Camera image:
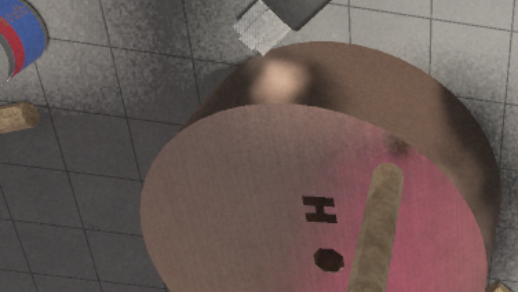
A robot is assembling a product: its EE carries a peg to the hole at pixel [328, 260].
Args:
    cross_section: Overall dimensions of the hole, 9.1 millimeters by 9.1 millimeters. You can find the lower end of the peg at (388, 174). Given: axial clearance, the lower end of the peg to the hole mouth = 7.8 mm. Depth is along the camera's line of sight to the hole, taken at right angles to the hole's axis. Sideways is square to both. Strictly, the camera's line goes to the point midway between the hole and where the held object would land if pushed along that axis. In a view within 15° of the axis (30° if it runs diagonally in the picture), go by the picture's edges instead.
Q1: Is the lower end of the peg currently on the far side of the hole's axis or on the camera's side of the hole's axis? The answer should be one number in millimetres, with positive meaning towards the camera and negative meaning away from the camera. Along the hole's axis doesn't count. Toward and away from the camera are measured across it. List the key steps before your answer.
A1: Tip at (388, 174), hole at (328, 260)
Gap along the axis ≈ 7.8 mm
Pushed straight in, it lands at (394, 160)
Its miss has a component of 117.8 px towards the camera
Scale that way ≈ 2.66 px/mm
Offset = 117.8 / 2.66 = 44.3 mm
=> 44.3

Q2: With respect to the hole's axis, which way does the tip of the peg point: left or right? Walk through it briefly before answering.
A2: Tip at (388, 174)
30 mm back along its center line: (376, 238)
If it were straight, that would be at (362, 237)
The difference has a component of 12.9 px right
At about 4.19 px/mm, that's 12.9 / 4.19 = 3.1 mm
Its back end leans asin(3.1 / 30) = 6° that way, so its tip points left
=> left

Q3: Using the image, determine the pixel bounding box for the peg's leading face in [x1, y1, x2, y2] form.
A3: [375, 163, 402, 185]

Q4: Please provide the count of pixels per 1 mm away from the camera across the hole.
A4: 2.4

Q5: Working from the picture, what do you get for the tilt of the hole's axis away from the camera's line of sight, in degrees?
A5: 41°

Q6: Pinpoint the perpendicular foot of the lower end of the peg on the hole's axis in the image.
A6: (321, 276)
